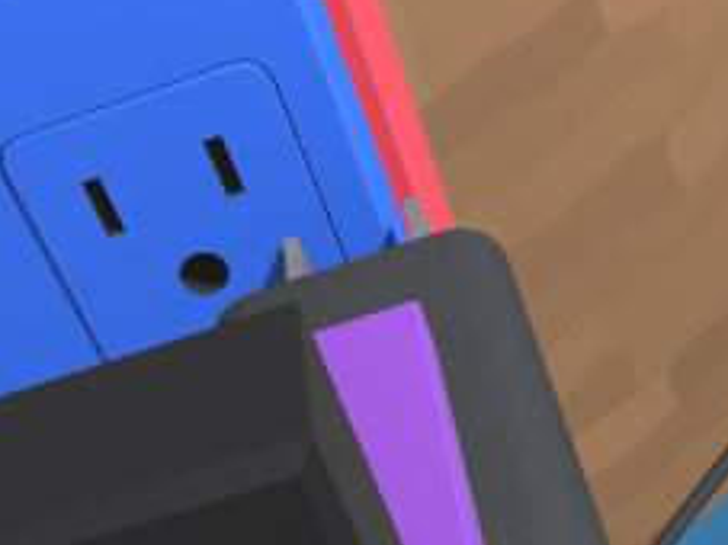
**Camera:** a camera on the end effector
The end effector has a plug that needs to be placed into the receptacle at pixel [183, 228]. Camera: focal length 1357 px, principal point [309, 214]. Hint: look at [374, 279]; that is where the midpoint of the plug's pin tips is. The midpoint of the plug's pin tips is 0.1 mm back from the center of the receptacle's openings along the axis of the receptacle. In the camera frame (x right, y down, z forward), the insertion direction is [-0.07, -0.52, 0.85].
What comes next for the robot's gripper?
Move the plug 18.9 mm left and 8.3 mm to the near side. Then guide it straight in.
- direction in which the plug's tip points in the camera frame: [-0.07, -0.52, 0.85]
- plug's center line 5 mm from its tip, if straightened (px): [380, 307]
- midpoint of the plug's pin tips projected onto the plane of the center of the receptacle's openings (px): [374, 278]
